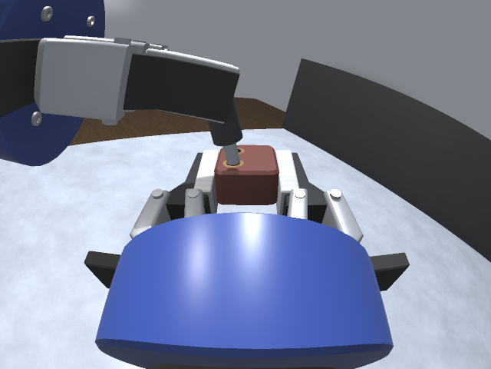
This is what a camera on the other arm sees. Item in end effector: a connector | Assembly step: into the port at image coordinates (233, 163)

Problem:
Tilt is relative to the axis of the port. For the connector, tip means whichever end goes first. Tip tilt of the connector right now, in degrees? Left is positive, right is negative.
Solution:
-11°
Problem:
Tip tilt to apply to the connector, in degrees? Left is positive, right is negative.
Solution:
+11°
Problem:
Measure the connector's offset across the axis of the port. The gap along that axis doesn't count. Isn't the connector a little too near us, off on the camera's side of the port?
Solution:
Yes
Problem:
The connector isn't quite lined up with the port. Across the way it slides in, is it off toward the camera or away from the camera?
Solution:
toward
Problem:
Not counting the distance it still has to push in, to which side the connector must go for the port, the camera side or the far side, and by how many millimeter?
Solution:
To the far side, 5.7 mm.
